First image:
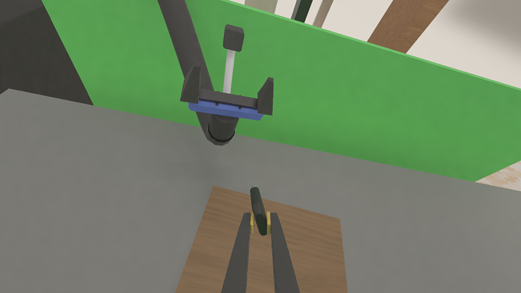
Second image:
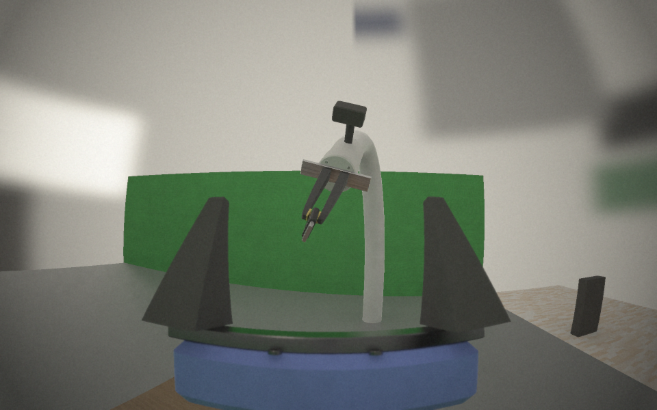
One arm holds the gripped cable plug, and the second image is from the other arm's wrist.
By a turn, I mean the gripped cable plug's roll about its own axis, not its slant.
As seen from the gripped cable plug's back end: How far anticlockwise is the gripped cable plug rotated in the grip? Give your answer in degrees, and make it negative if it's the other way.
13.8
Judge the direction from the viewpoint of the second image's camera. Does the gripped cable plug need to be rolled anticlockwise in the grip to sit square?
yes
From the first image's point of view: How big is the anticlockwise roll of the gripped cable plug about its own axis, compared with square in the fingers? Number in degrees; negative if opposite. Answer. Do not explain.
13.8
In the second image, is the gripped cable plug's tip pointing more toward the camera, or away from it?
toward
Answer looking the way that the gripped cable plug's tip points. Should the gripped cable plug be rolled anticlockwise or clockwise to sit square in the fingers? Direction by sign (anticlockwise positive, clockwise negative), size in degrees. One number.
-13.8
